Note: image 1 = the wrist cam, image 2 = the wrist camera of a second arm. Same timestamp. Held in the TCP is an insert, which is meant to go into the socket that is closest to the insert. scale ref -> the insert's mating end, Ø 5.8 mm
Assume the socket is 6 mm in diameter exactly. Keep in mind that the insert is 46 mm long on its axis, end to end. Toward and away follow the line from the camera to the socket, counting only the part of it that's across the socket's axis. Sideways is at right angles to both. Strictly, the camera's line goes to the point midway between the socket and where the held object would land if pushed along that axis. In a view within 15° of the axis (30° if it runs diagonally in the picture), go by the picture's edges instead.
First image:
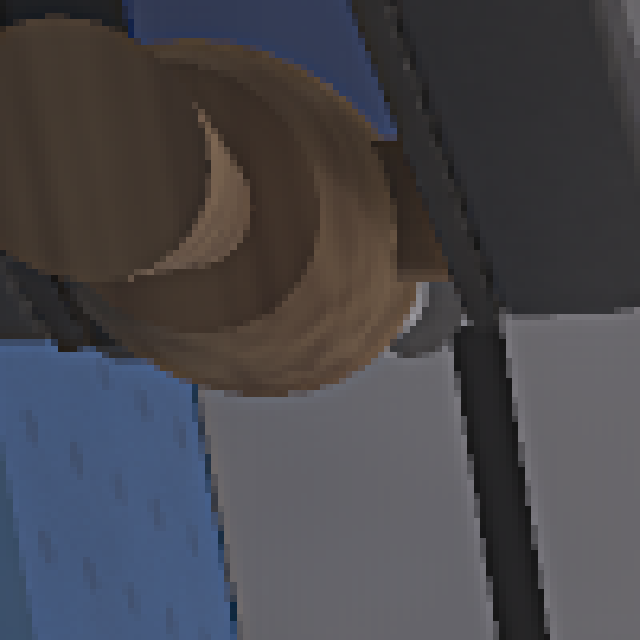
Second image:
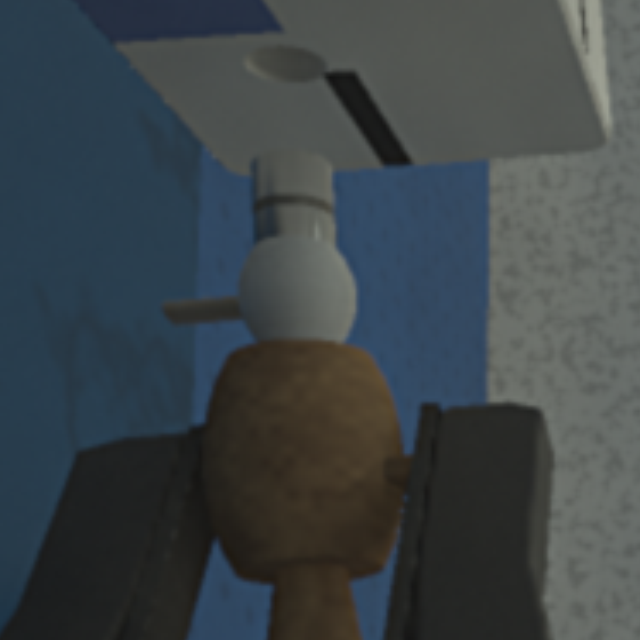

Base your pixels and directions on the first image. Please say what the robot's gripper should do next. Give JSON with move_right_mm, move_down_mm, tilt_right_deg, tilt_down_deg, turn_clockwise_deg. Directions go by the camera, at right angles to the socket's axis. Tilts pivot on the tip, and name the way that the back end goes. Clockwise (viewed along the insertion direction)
{"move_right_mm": 0.0, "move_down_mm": 0.0, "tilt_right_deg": 0, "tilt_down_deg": 0, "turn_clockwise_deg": 0}
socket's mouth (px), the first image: [403, 297]
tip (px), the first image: [367, 281]
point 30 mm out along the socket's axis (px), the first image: [254, 230]
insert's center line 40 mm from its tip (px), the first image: [125, 172]
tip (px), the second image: [291, 164]
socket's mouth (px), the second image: [286, 64]
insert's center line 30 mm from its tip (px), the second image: [309, 540]
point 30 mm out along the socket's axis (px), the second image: [304, 431]
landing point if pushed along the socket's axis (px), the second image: [286, 64]
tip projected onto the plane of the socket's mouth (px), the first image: [403, 297]
